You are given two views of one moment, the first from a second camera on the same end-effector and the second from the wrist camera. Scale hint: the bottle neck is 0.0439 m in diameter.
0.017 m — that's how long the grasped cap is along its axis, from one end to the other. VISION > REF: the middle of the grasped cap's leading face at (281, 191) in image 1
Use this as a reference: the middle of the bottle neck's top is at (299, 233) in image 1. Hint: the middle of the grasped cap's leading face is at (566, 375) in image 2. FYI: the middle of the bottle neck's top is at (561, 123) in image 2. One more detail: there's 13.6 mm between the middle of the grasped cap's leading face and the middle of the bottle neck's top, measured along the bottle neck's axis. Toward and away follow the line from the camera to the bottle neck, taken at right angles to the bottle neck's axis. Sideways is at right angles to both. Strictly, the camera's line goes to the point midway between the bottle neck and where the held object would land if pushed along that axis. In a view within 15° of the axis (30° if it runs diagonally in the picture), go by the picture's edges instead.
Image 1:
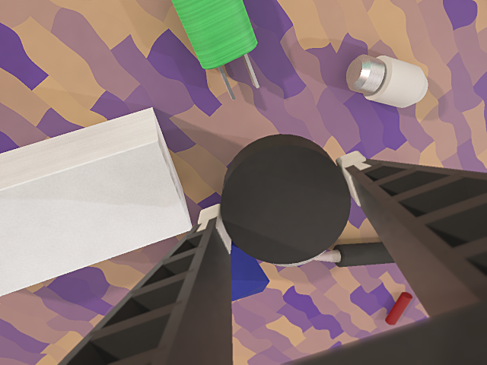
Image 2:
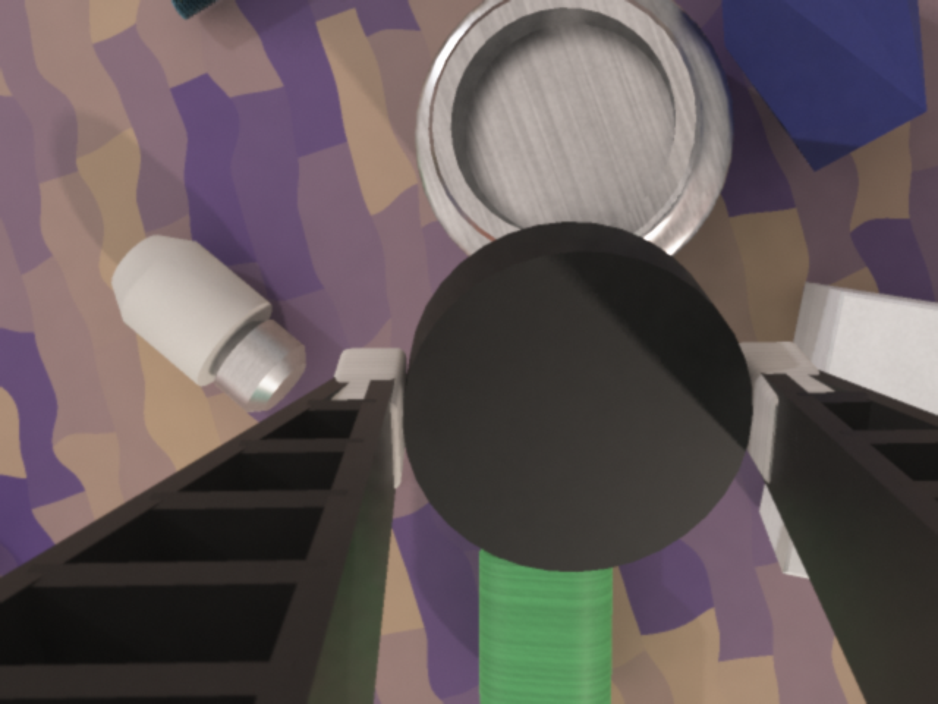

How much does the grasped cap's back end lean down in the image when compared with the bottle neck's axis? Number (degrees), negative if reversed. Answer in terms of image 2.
14.4

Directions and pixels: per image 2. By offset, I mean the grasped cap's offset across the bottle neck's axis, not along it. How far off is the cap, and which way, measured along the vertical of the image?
39 mm toward the bottom

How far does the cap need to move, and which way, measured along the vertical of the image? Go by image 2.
39 mm toward the top

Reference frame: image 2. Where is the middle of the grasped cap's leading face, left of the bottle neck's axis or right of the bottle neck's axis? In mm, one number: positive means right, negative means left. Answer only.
2

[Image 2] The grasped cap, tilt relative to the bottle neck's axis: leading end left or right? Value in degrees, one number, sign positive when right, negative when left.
-10.3
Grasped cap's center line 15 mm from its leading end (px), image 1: (285, 206)
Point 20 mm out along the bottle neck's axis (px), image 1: (317, 260)
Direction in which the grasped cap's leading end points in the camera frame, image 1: [0.00, -0.35, 0.94]
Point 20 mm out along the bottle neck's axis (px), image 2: (547, 107)
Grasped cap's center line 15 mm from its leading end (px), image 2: (576, 416)
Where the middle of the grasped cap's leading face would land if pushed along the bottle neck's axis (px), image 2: (573, 364)
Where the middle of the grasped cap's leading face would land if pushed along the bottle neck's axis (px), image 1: (270, 175)
